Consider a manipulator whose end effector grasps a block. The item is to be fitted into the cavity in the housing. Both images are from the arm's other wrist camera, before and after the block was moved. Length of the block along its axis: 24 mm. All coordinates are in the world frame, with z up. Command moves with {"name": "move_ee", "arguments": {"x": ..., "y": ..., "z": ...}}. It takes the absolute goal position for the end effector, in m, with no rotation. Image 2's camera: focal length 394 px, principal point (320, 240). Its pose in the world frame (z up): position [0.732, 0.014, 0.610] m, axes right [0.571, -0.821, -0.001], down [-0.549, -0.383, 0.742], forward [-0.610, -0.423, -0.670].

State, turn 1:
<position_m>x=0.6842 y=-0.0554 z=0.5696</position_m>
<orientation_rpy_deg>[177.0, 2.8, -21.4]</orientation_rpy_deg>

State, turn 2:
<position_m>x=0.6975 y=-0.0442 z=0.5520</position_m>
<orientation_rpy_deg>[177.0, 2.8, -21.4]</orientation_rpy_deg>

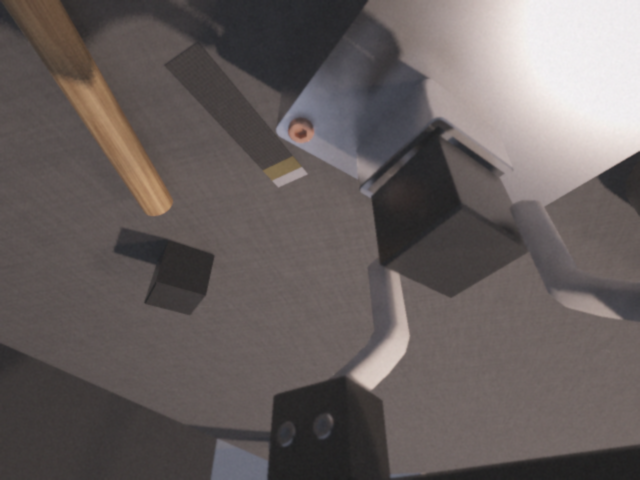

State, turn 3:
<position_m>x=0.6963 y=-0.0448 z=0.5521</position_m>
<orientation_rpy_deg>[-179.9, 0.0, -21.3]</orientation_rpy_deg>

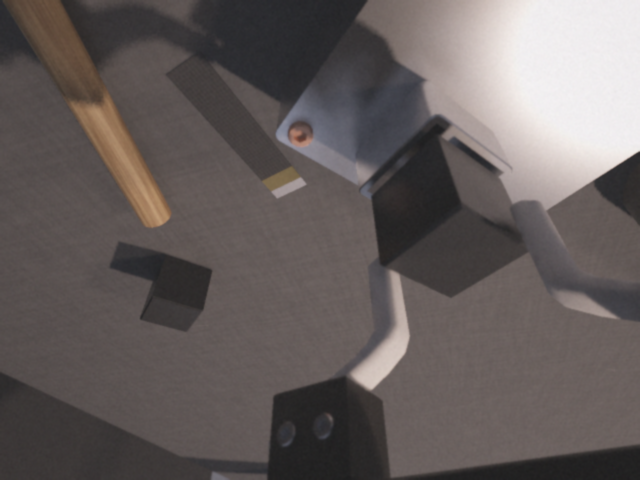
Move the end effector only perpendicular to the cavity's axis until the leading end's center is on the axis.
{"name": "move_ee", "arguments": {"x": 0.6966, "y": -0.0449, "z": 0.5521}}
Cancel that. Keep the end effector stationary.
{"name": "move_ee", "arguments": {"x": 0.6963, "y": -0.0448, "z": 0.5521}}
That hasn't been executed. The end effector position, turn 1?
x=0.6842 y=-0.0554 z=0.5696
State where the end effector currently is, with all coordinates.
x=0.6963 y=-0.0448 z=0.5521
